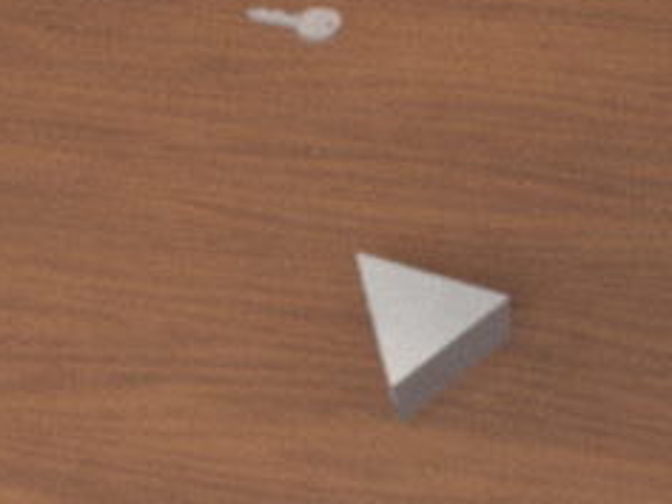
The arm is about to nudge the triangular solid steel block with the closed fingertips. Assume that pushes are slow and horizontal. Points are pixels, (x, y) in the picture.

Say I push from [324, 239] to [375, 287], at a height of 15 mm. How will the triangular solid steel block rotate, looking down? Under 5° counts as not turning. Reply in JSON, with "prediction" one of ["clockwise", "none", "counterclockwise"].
{"prediction": "none"}
